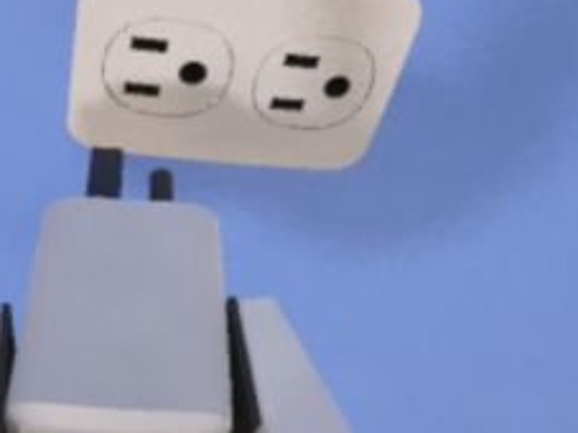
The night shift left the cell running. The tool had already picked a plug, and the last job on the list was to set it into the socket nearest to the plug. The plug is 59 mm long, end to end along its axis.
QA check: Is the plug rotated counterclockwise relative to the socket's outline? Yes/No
Yes
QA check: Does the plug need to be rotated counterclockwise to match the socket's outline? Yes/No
No
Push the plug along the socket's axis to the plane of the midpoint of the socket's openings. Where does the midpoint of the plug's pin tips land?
[136, 92]
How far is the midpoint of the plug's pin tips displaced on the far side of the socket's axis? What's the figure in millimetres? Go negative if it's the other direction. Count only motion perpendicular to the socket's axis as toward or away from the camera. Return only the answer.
6.5
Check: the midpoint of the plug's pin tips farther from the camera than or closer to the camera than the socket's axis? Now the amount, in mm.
Farther, 6.5 mm
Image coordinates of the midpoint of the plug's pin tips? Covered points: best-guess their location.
[131, 173]
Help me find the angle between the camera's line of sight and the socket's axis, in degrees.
36 deg
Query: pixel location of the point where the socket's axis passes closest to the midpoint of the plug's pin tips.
[168, 150]
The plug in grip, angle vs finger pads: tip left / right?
Right
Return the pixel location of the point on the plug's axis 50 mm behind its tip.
[117, 401]
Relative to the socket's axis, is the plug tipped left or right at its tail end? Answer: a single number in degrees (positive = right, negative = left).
1
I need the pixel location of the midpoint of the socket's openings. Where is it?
[167, 70]
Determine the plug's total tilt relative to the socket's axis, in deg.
1 deg
